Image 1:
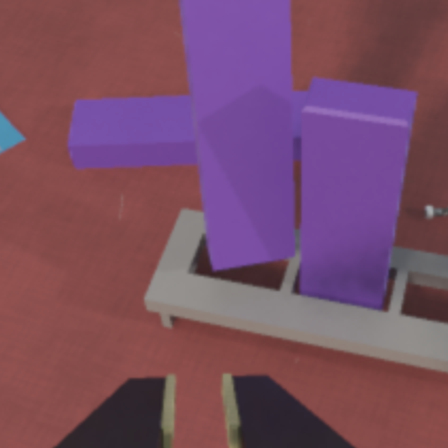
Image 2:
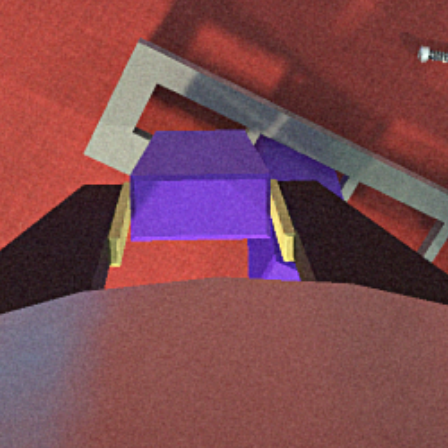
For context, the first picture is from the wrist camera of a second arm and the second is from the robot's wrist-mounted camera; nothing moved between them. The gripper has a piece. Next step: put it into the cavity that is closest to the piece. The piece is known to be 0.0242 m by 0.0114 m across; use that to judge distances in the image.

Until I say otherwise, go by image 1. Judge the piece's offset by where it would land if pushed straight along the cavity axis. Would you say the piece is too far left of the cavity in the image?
No
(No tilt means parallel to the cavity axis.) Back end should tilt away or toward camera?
toward
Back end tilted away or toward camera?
away
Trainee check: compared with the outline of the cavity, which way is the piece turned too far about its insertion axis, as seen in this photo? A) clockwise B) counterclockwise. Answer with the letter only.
B
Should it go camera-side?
No.
